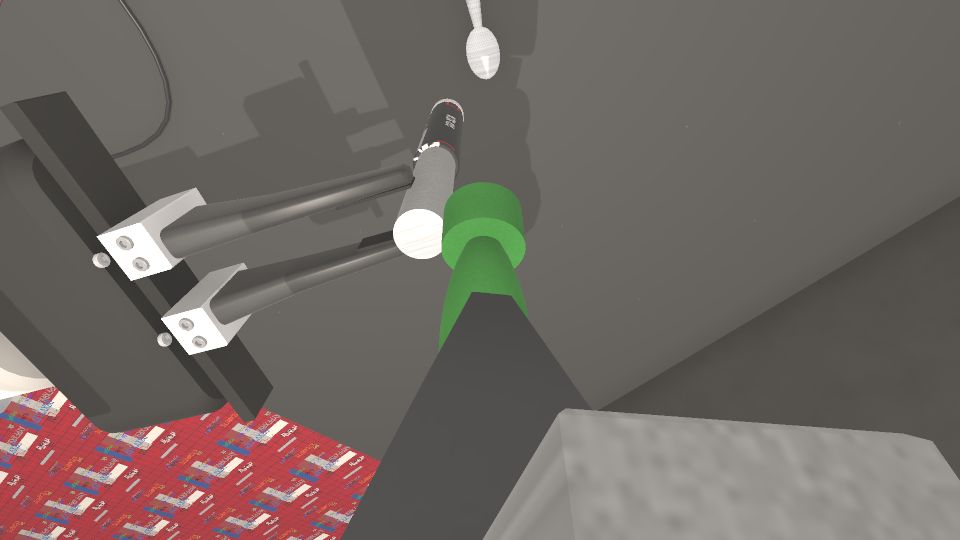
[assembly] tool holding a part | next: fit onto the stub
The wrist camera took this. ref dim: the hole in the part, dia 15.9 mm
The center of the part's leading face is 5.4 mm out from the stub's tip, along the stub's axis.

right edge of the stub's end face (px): [448, 237]
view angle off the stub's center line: 26°
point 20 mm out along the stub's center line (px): [413, 269]
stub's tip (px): [420, 234]
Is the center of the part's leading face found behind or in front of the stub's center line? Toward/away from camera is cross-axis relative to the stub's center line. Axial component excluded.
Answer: in front
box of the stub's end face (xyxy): [393, 208, 448, 259]
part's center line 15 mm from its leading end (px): [483, 253]
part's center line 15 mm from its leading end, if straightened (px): [484, 237]
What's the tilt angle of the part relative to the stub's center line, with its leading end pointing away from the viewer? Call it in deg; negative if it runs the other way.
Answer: -17
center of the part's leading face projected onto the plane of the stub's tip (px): [482, 205]
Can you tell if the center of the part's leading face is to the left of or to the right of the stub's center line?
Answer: right
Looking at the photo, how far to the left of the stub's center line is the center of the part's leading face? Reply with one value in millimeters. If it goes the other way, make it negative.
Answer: -16.1
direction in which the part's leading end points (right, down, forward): [0.00, -0.72, 0.70]
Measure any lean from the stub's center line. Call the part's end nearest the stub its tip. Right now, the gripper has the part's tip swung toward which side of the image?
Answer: Left
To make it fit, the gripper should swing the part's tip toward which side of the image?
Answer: Right
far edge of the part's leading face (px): [477, 241]
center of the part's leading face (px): [482, 213]
